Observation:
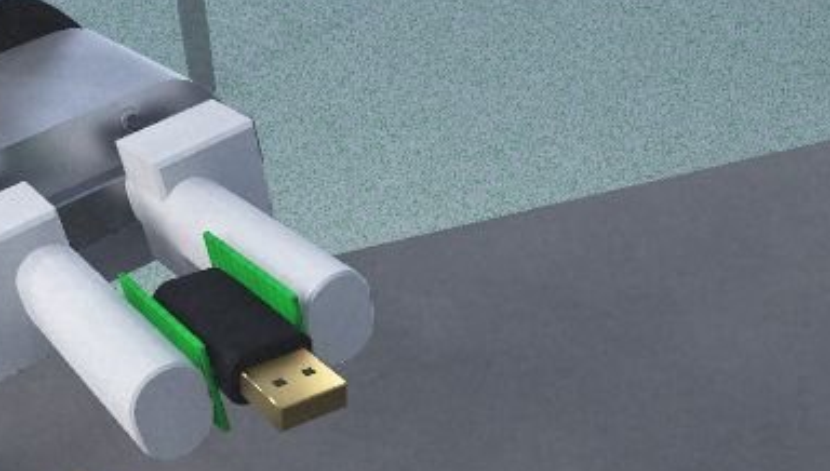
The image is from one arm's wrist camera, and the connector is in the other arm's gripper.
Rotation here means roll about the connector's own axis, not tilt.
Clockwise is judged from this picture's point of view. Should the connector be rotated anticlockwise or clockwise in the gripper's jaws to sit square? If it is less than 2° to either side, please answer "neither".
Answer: anticlockwise
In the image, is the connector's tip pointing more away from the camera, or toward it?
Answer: toward
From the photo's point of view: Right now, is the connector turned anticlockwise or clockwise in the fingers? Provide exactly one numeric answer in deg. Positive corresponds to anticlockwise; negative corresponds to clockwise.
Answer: -11
